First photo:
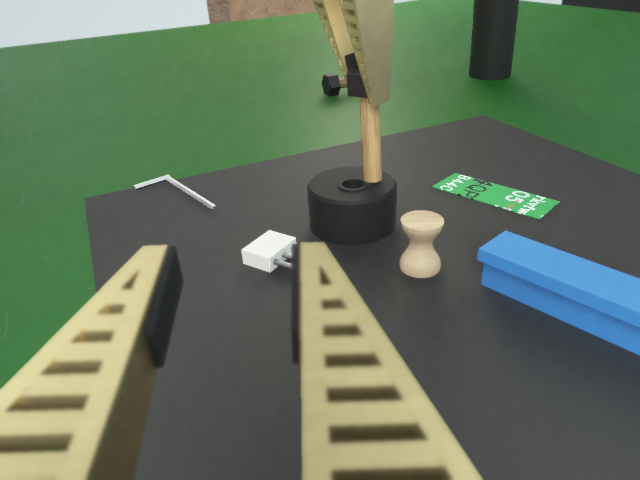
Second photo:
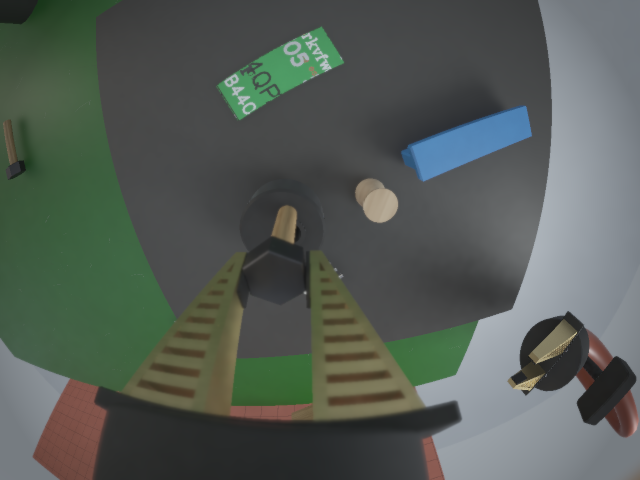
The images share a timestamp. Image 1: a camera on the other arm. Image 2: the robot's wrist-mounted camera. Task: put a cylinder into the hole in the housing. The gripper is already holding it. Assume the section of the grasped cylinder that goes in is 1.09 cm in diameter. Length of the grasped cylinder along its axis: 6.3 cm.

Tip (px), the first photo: (372, 178)
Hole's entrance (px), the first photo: (353, 183)
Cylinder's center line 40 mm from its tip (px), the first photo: (369, 111)
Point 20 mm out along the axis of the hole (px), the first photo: (352, 151)
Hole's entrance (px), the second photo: (290, 233)
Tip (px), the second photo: (287, 214)
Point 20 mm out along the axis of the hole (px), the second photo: (288, 249)
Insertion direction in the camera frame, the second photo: [-0.05, -0.47, 0.88]
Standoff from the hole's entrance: 0 mm
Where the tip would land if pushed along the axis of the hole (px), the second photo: (287, 214)
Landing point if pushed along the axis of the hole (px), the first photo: (372, 179)

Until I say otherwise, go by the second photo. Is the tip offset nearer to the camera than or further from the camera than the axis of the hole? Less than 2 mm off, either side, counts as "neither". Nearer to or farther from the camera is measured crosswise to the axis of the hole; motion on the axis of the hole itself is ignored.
Nearer

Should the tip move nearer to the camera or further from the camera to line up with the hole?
Further

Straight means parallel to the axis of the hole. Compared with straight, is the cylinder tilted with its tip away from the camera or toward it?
It's tilted with its tip toward the camera.

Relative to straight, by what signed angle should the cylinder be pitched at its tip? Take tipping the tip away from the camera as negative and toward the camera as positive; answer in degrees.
-2.1°

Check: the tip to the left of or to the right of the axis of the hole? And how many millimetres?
Left, 3 mm
